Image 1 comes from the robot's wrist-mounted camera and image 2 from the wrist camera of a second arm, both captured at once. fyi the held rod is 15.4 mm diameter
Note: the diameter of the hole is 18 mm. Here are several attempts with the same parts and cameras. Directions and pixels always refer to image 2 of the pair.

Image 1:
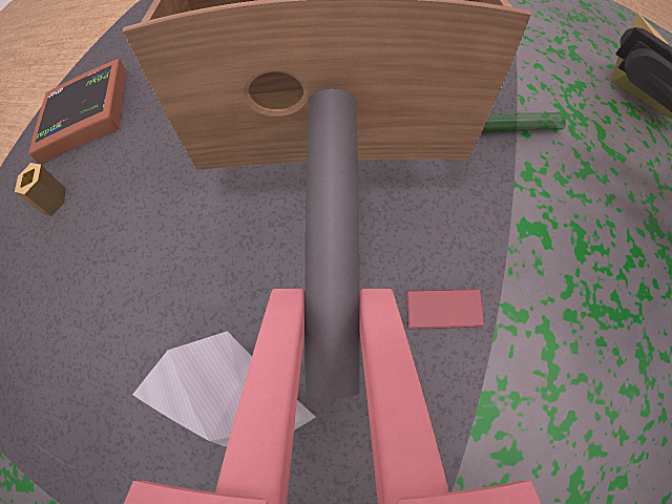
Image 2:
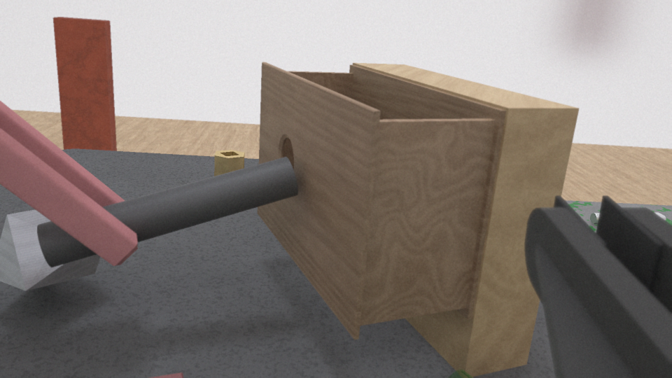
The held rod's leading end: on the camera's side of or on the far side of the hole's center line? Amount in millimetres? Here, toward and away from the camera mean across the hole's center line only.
17 mm to the camera's side

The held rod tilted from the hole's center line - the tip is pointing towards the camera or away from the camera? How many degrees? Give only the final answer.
6 deg towards

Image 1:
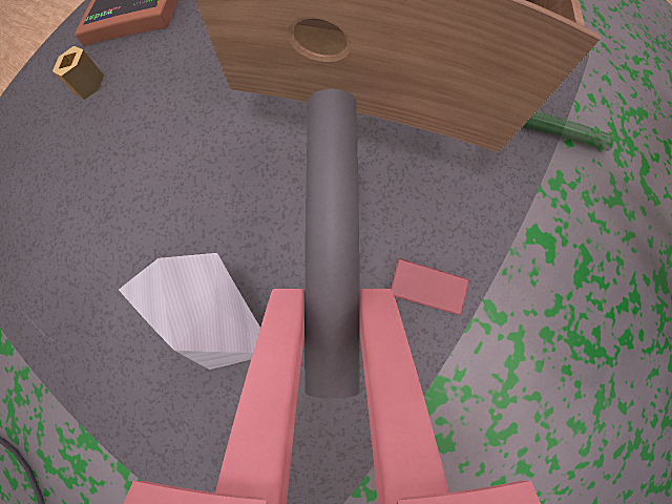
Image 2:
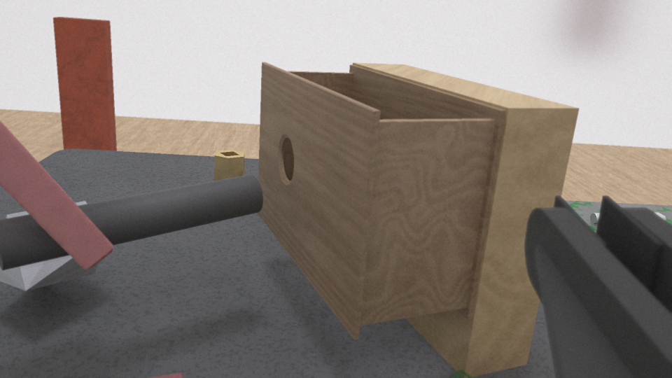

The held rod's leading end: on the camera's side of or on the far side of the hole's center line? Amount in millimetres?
5 mm to the camera's side

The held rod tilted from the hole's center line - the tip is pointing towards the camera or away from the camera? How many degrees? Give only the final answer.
13 deg away
